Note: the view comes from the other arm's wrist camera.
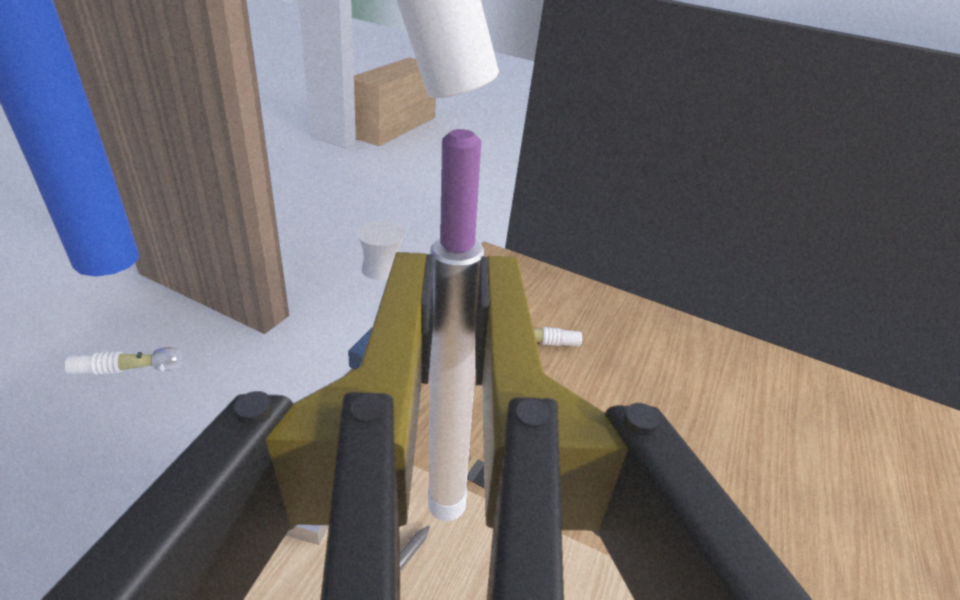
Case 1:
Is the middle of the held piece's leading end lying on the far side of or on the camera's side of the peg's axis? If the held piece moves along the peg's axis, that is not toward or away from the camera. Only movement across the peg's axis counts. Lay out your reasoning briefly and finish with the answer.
Leading end at (463,83), peg at (462,133)
Gap along the axis ≈ 7.1 mm
Pushed straight on, it lands at (461,123)
Its miss has a component of 9.8 px away from the camera
Scale that way ≈ 1.96 px/mm
Offset = 9.8 / 1.96 = 5.0 mm
Answer: Far side
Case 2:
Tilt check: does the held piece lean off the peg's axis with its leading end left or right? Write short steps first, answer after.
Leading end at (463,83)
10 mm back along its center line: (445,24)
If it were straight, that would be at (465,21)
The difference has a component of 20.1 px left
At about 6.0 px/mm, that's 20.1 / 6.0 = 3.4 mm
Its back end leans asin(3.4 / 10) = 20° that way, so its leading end points right
Answer: Right
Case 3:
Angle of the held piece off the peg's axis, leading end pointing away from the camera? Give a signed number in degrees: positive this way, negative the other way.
-2
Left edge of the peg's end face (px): (449,132)
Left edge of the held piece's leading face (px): (428,94)
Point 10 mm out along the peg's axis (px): (464,74)
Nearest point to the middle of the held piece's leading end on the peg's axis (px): (463,92)
